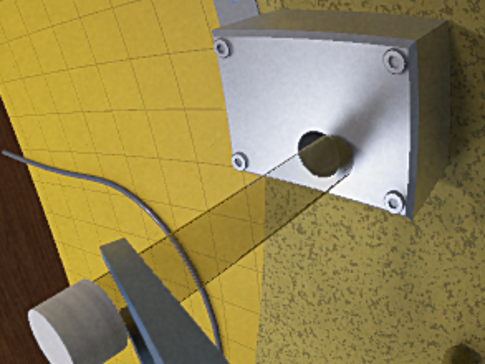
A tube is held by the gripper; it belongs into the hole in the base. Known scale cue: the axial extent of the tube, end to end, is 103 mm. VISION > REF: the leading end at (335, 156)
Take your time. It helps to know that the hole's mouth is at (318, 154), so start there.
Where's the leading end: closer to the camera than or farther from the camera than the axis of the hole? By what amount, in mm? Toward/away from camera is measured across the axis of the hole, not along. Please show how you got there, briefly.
Leading end at (335, 156), hole at (318, 154)
Gap along the axis ≈ 0.6 mm
Pushed straight in, it lands at (335, 155)
Its miss has a component of 13.5 px closer to the camera
Scale that way ≈ 2.6 px/mm
Offset = 13.5 / 2.6 = 5.2 mm
Final answer: closer, 5.2 mm
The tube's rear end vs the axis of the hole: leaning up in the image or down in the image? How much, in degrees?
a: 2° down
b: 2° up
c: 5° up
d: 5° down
b
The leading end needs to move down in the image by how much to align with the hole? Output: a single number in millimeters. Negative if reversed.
-3.5
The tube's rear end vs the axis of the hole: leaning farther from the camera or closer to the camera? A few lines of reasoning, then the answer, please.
If it were straight, the tube would be seen about 33° from end-on
It's seen about 36° from end-on
Its rear end leans 36 - 33 = 3° farther from the camera, so its leading end points closer to the camera
Final answer: farther
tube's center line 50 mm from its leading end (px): (234, 227)
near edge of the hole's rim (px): (333, 141)
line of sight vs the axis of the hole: 35°
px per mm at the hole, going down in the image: 3.3
